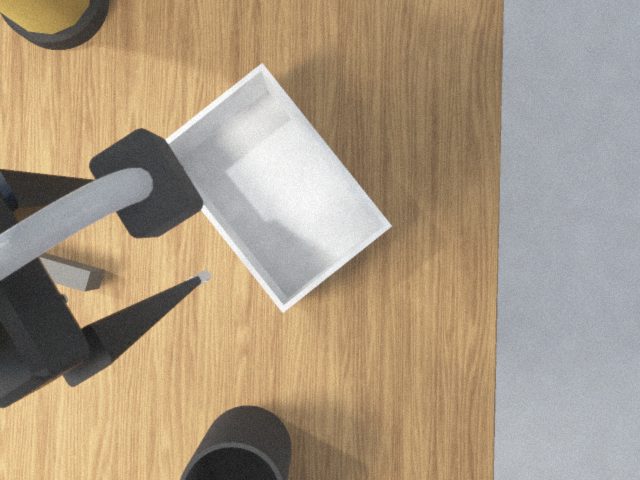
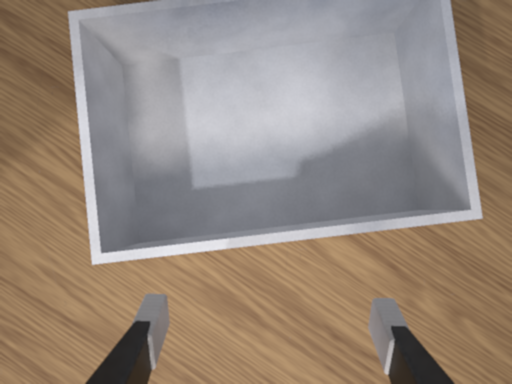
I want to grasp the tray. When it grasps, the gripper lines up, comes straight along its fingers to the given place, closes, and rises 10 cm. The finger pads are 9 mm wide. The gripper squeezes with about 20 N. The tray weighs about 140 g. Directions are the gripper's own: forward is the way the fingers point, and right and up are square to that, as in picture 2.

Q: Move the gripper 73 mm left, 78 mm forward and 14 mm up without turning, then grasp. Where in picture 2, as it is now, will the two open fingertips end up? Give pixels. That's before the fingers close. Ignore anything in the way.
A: (55, 178) and (182, 180)

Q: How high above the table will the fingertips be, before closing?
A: 23 mm

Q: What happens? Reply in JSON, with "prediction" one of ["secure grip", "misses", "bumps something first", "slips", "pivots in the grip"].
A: {"prediction": "secure grip"}

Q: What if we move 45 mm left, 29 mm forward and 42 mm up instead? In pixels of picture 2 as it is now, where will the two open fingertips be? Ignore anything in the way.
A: (50, 153) and (232, 156)

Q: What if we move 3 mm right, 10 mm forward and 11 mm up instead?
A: (183, 260) and (375, 264)

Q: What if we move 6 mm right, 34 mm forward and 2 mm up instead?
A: (202, 248) and (362, 251)

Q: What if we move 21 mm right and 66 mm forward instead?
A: (245, 217) and (378, 220)
